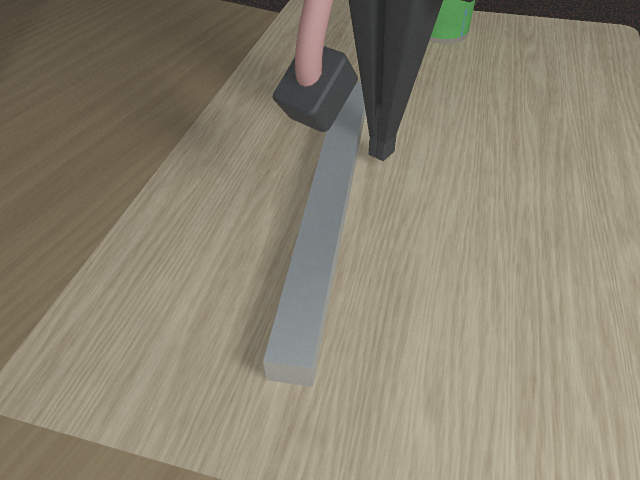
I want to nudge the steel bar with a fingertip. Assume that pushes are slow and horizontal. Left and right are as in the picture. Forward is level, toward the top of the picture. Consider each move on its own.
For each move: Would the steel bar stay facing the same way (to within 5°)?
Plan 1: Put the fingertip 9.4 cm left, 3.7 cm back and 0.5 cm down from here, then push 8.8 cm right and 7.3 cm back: No.
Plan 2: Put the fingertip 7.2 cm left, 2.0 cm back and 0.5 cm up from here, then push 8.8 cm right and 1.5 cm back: No.
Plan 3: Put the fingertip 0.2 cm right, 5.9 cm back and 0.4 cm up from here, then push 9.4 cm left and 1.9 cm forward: No.
